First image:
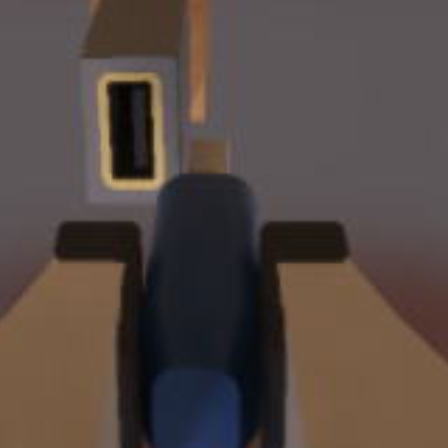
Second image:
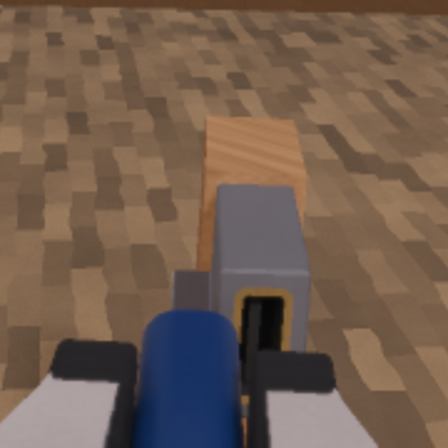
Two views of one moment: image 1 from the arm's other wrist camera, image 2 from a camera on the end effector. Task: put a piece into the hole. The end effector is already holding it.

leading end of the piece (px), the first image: (210, 188)
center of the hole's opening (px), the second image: (260, 346)
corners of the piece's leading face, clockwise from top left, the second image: (173, 268), (212, 270), (203, 367), (165, 366)
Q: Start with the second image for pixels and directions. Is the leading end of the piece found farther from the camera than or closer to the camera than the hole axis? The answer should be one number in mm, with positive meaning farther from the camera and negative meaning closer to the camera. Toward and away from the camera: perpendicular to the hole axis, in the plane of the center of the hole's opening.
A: -6
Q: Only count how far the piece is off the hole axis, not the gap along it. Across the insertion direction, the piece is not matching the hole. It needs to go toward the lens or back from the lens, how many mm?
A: Back from the lens, 6 mm.
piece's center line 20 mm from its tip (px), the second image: (185, 426)
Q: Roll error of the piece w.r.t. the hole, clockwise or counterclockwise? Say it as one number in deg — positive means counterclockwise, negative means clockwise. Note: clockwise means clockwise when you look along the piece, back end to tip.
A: -0.8
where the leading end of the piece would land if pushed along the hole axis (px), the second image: (189, 302)
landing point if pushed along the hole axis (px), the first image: (210, 172)
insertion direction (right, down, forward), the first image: [0.10, -0.38, 0.92]
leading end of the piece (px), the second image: (188, 318)
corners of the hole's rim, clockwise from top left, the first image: (106, 80), (151, 80), (155, 180), (111, 180)
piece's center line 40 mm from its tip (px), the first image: (196, 405)
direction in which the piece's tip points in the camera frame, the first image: [0.10, -0.36, 0.93]
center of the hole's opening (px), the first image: (131, 131)
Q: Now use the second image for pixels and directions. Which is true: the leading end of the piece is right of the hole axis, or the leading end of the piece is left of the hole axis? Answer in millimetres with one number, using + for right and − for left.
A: -8
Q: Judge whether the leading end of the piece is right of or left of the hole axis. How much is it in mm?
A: left, 8 mm
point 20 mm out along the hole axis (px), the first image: (114, 215)
